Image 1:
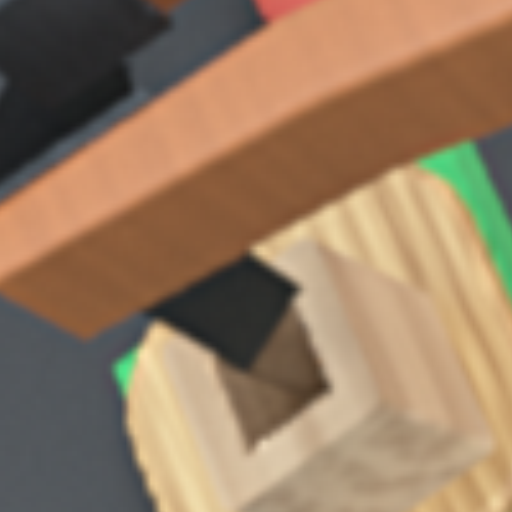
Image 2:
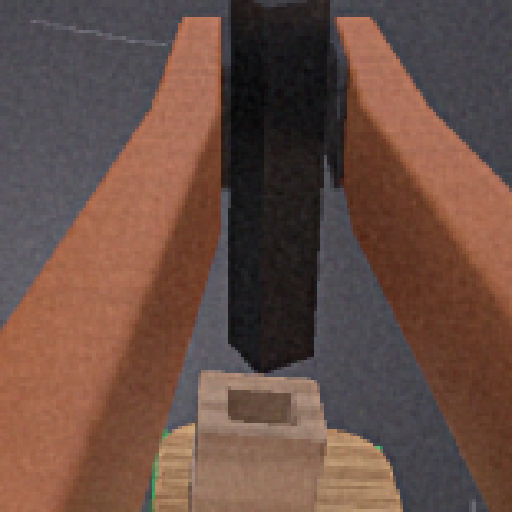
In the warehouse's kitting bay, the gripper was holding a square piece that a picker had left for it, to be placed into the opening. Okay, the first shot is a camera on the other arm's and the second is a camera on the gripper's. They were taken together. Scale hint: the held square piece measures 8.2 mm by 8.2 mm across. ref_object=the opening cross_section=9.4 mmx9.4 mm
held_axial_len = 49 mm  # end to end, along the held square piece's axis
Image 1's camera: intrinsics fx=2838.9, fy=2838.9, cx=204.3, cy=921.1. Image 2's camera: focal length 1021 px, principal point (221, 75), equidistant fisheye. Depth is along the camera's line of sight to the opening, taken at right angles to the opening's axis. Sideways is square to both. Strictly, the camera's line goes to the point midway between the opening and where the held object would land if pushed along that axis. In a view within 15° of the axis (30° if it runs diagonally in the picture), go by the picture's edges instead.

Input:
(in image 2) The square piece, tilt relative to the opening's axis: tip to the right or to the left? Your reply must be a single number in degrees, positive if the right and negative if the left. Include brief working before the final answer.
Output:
Tip at (270, 349)
30 mm back along its center line: (276, 147)
If it were straight, that would be at (299, 132)
The difference has a component of 20.5 px to the left
At about 8.29 px/mm, that's 20.5 / 8.29 = 2.5 mm
Its tail end leans asin(2.5 / 30) = 5° that way, so its tip points to the right
=> 5
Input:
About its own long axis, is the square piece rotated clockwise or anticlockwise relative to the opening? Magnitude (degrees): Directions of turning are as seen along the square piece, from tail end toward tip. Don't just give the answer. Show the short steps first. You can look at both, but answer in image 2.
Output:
Across its tip, its midline runs from (243, 358) to (296, 340)
Matched to the opening, that would run from (239, 349) to (301, 349)
So it's rolled about 28° anticlockwise
=> anticlockwise, 28°
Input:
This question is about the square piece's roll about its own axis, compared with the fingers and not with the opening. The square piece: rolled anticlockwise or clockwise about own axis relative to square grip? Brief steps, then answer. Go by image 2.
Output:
Across its tip, its midline runs from (243, 358) to (296, 340)
Square in the fingers, that would run from (239, 349) to (301, 349)
So it's rolled about 28° anticlockwise
=> anticlockwise
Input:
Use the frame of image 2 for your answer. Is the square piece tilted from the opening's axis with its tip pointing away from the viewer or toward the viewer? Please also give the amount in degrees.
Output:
away, 11°
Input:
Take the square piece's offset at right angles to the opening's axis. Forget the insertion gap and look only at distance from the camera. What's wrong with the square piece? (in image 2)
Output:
Too close to the camera.
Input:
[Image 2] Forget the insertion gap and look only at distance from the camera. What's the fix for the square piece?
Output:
Move it away from the camera.
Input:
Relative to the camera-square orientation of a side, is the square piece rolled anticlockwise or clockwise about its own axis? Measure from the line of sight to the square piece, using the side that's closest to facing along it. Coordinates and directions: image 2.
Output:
anticlockwise
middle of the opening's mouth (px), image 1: (268, 375)
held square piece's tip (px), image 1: (237, 306)
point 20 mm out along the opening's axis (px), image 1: (121, 316)
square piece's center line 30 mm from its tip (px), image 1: (64, 194)
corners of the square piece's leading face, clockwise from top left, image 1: (228, 236), (304, 287), (247, 375), (172, 324)
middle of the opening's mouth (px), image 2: (261, 404)
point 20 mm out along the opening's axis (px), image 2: (279, 277)
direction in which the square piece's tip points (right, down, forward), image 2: [0.00, 0.93, 0.38]
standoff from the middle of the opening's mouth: 11.9 mm
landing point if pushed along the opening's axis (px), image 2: (259, 425)
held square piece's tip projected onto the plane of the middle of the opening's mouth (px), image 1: (321, 341)
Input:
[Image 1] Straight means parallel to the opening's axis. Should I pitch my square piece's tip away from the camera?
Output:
No.
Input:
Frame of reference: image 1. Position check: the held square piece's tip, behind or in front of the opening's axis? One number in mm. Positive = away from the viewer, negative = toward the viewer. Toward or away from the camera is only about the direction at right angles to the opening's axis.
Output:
-3.9
